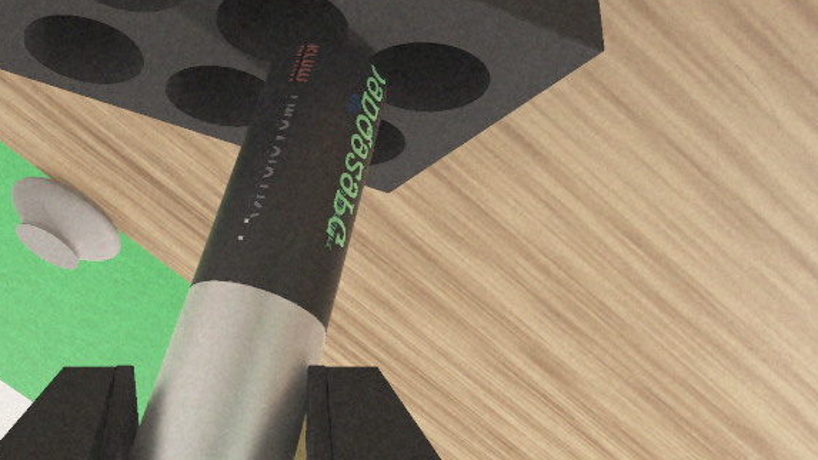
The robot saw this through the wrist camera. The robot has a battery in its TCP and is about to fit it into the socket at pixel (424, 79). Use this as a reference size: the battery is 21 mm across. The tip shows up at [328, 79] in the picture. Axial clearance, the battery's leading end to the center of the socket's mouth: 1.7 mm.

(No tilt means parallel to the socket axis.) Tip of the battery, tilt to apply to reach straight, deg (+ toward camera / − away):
3°
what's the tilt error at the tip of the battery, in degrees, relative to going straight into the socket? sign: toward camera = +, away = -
-3°
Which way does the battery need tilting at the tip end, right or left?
Left
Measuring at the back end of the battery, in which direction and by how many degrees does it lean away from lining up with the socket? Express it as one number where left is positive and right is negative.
+9°
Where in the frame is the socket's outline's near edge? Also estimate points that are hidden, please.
[429, 42]
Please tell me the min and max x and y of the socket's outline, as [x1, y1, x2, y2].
[360, 42, 490, 111]
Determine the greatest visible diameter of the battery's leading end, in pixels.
119 px
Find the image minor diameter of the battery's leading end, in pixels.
68 px
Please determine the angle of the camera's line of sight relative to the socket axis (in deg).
57 degrees
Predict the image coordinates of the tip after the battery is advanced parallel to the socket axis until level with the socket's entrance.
[329, 71]
